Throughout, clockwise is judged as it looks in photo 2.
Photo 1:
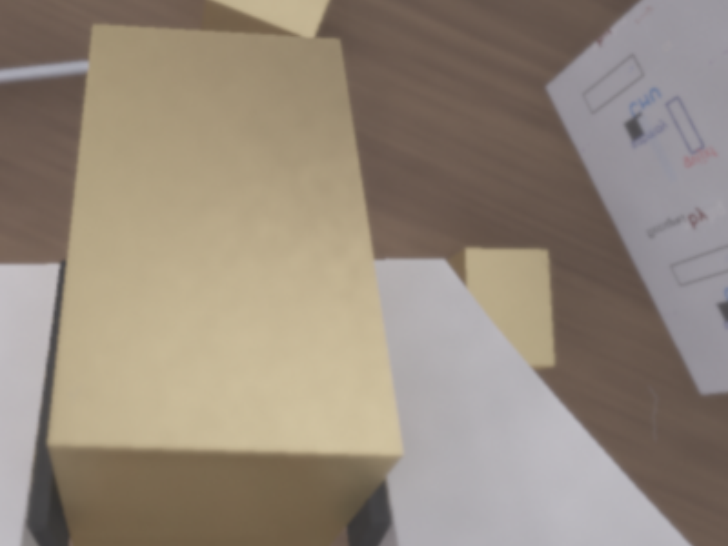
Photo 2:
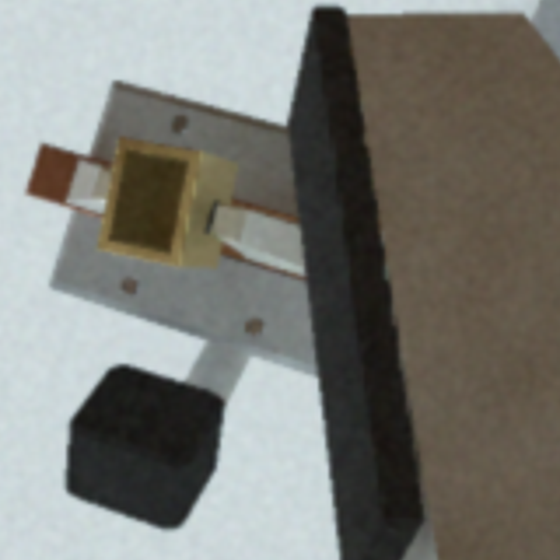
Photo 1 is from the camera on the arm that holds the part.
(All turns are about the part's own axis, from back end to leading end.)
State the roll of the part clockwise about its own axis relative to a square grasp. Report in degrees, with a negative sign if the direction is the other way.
-5

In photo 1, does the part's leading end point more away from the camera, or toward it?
Away

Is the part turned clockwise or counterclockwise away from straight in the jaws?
Counterclockwise
